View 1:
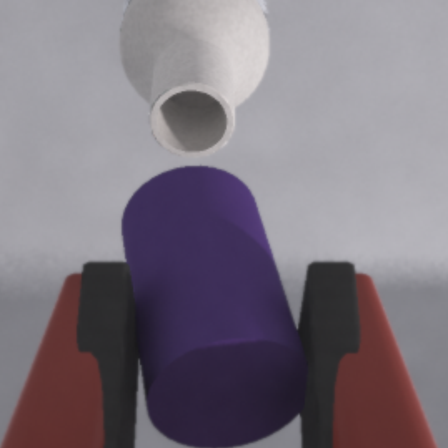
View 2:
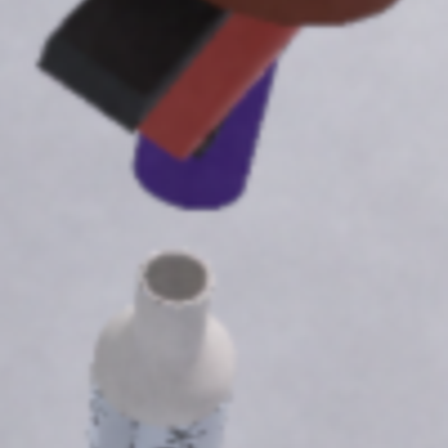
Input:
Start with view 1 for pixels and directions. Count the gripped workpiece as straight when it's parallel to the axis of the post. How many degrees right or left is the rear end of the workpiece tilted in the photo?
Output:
9.2° right.
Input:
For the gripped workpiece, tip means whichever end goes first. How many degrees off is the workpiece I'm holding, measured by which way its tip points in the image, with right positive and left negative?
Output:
-9.2°
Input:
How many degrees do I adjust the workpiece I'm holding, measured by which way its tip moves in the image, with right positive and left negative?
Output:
9.2°
